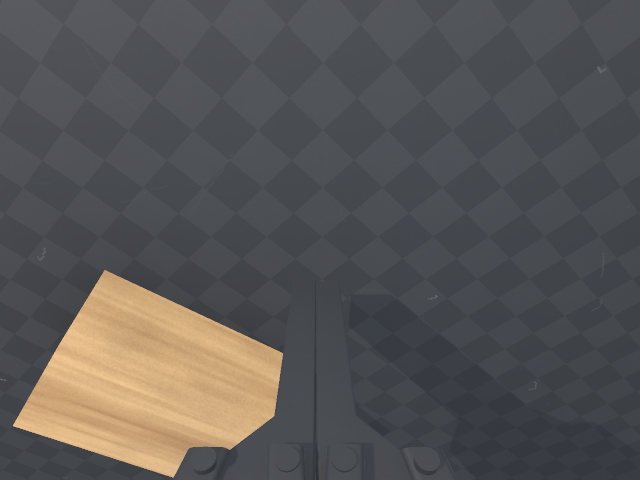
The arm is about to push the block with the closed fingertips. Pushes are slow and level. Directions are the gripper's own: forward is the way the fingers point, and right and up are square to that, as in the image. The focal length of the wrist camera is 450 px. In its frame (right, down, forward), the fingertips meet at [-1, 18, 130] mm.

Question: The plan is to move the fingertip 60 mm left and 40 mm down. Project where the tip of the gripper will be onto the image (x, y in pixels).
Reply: [139, 386]

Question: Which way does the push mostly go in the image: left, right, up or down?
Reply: left

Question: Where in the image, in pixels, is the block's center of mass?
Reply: [171, 390]

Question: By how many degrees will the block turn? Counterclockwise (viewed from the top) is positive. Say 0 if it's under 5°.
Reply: 33

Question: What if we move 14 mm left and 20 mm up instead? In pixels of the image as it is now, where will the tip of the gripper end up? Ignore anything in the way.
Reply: [262, 245]

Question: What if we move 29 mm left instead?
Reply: [215, 300]

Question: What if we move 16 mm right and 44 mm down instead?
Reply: [361, 395]

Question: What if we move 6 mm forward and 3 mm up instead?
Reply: [316, 278]
